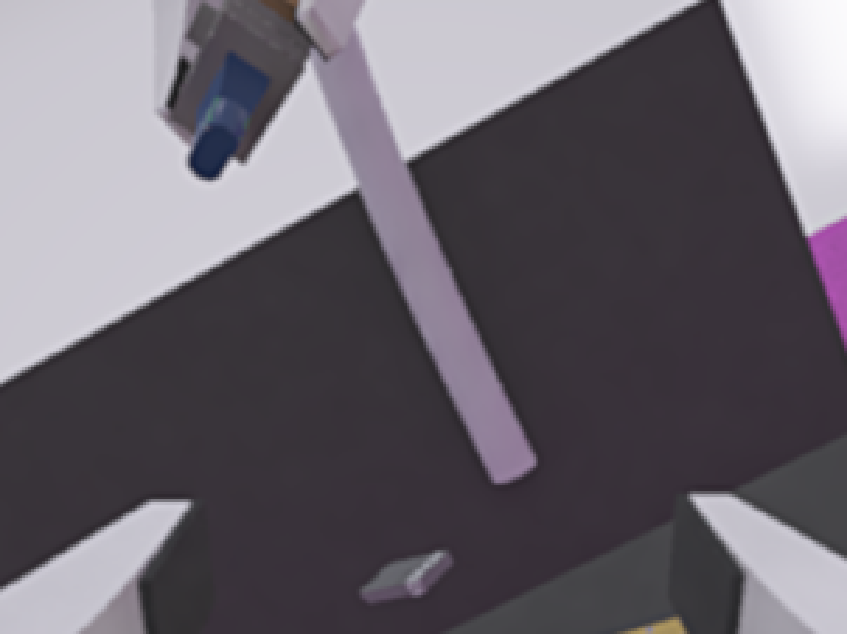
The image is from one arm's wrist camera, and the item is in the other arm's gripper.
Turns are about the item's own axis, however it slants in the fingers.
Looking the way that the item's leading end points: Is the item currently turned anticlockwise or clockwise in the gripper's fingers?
clockwise
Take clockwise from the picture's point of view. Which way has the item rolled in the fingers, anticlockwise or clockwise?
anticlockwise
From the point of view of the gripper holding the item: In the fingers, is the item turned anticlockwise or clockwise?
clockwise
